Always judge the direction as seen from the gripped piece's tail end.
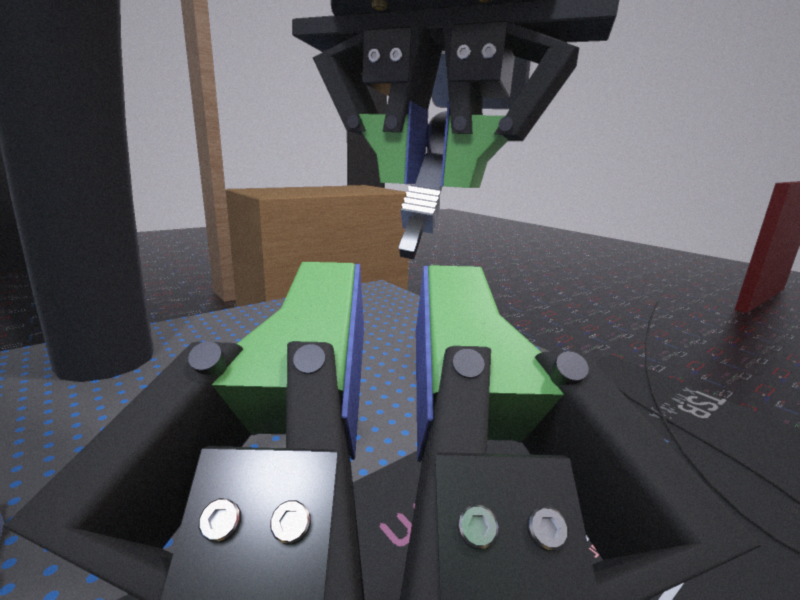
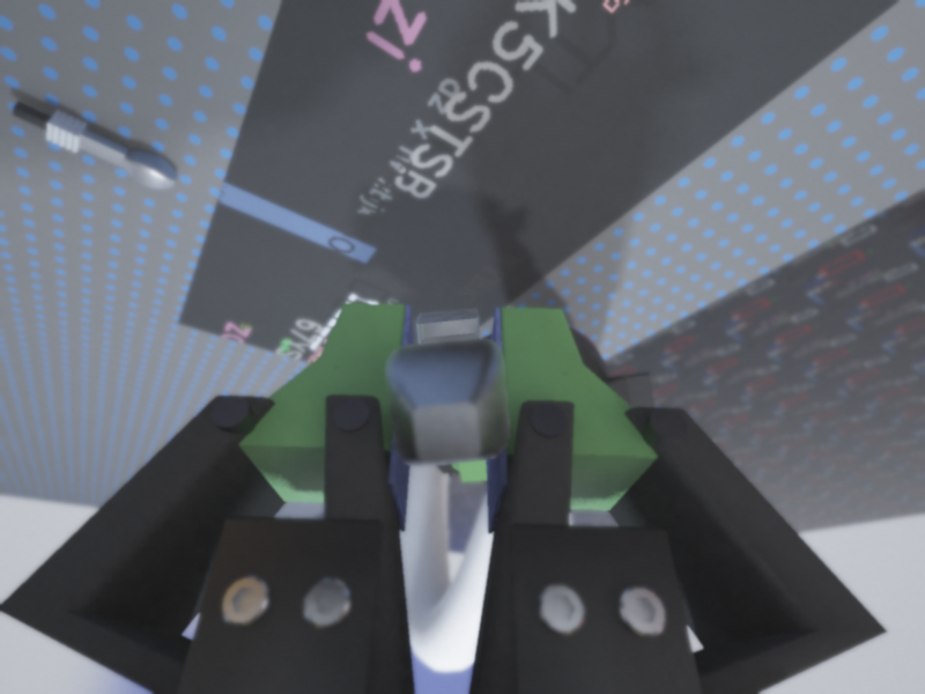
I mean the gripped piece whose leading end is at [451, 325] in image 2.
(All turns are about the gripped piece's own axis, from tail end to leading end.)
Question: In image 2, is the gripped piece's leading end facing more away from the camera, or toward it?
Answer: away
